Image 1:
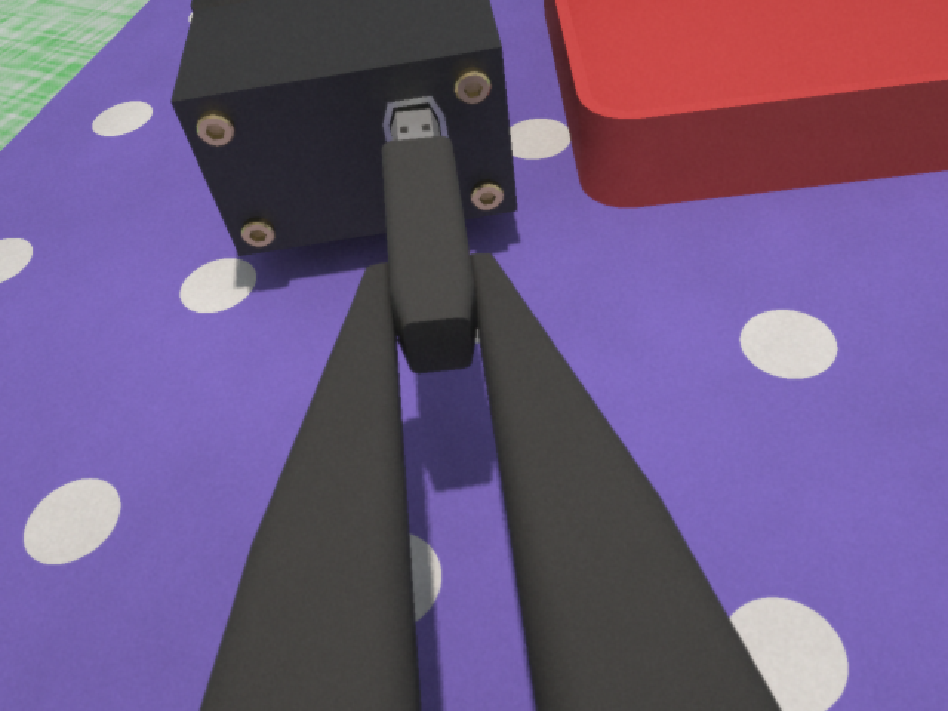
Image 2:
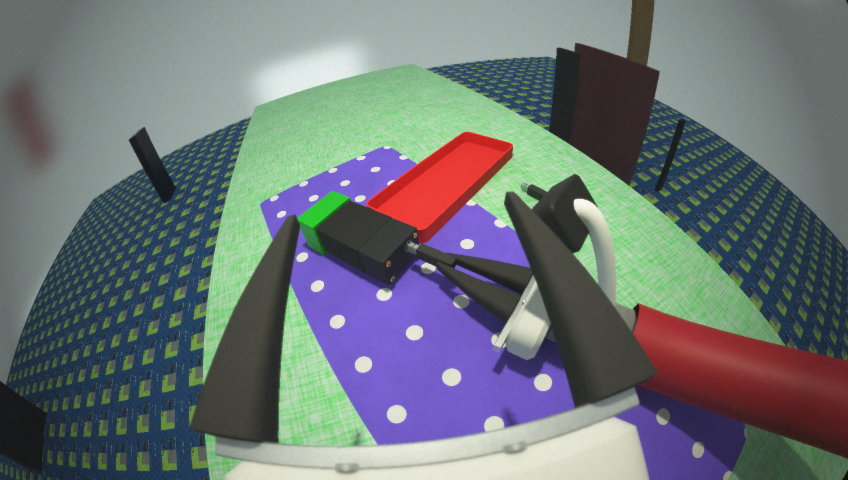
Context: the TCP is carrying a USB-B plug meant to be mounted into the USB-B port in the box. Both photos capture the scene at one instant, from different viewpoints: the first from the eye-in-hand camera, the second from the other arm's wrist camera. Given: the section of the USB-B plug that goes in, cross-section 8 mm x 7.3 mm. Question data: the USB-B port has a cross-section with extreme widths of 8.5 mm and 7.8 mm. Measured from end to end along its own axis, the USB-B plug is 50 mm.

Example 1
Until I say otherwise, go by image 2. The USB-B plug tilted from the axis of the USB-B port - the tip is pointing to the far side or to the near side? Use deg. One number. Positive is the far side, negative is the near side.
0.0
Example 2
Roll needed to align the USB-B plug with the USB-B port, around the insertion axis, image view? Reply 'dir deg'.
ccw 4.3
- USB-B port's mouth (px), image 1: (414, 125)
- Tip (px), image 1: (414, 128)
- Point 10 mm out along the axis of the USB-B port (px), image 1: (418, 159)
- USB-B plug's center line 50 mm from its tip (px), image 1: (438, 346)
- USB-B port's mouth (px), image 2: (408, 245)
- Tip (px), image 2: (409, 246)
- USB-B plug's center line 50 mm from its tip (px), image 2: (453, 265)
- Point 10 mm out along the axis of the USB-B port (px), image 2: (416, 249)
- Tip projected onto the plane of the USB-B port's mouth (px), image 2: (408, 245)
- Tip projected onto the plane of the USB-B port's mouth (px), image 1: (414, 125)
